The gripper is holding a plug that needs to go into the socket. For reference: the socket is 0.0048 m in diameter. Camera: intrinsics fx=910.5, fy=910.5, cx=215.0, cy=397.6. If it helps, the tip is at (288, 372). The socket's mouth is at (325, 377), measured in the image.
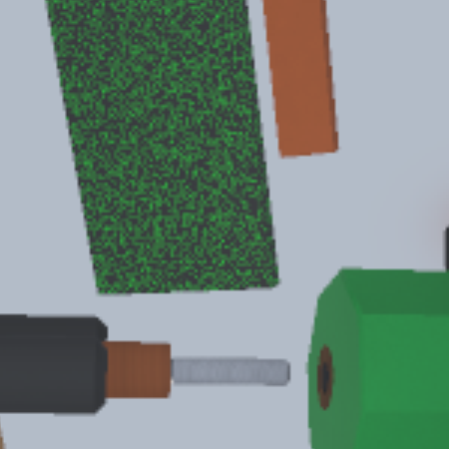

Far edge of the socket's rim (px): (321, 377)
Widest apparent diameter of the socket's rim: 32 px
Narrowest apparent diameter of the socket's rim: 8 px
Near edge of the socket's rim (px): (329, 377)
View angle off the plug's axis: 78.0 degrees
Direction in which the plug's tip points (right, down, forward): [0.99, 0.01, 0.13]
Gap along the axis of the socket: 5.8 mm
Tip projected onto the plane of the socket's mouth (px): (326, 372)
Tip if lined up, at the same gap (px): (287, 377)
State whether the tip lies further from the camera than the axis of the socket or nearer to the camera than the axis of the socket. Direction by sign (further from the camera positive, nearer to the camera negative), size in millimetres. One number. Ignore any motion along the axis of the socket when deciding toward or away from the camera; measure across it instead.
-0.8
